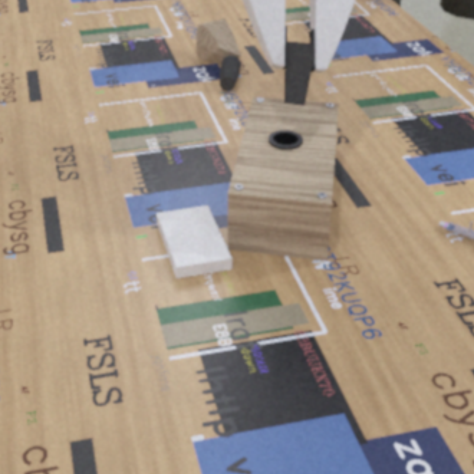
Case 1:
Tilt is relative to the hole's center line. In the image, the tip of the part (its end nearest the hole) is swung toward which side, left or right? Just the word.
left

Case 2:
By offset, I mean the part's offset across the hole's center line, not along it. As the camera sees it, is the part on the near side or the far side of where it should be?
the near side

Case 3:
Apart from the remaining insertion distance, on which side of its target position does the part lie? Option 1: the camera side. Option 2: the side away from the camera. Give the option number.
1

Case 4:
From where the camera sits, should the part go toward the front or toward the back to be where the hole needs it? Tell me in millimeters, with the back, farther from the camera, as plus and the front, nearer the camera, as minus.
+10.3 mm

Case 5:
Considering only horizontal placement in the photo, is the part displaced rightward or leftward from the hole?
It's displaced rightward.

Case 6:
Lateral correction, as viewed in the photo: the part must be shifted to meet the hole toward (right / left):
Left

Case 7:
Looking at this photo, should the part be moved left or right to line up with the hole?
It should be moved left.

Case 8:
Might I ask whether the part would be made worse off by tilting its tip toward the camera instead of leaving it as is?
Yes

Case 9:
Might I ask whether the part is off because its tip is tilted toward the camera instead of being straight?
Yes

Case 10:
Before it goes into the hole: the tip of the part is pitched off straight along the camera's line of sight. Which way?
Toward the lens
